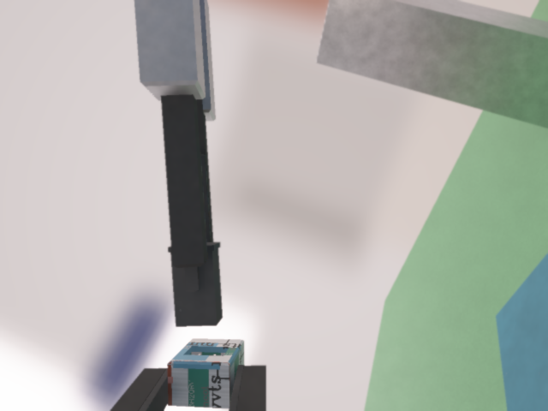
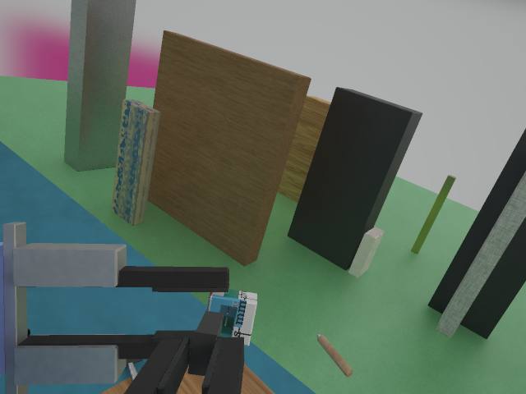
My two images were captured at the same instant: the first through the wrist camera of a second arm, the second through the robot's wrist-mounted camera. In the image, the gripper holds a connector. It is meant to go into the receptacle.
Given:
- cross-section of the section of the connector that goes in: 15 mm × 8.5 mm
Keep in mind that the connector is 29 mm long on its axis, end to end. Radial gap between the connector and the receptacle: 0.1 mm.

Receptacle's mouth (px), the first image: [207, 350]
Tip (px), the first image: [199, 322]
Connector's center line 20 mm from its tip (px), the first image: [196, 268]
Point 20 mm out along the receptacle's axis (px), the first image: [206, 298]
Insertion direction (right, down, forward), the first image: [0.01, 1.00, 0.02]
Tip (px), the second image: [212, 327]
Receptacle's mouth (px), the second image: [226, 320]
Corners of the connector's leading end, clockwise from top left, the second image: [205, 310], [224, 313], [219, 344], [200, 342]
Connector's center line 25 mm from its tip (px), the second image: [203, 350]
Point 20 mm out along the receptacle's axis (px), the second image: [222, 337]
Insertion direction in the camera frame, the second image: [-0.05, -0.06, 1.00]
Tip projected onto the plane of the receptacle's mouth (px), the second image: [215, 317]
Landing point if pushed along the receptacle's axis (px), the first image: [200, 356]
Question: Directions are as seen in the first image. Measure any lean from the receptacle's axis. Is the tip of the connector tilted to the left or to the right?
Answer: The tip is tilted to the right.
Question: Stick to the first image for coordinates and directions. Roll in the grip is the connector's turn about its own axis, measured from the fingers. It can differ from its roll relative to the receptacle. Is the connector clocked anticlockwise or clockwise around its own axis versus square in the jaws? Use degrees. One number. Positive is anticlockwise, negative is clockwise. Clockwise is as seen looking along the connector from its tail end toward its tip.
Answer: -9.6
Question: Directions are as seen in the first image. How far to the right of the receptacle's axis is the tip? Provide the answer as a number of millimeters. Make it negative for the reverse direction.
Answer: -2
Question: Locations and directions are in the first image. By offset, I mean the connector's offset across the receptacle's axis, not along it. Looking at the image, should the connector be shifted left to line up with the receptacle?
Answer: No
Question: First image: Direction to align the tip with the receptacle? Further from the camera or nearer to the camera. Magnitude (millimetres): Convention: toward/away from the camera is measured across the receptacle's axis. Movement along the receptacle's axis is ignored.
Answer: Further, 5 mm
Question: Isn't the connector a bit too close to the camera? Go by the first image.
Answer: Yes
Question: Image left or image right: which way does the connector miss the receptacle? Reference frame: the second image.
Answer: Image left
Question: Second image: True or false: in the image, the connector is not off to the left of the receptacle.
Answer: False
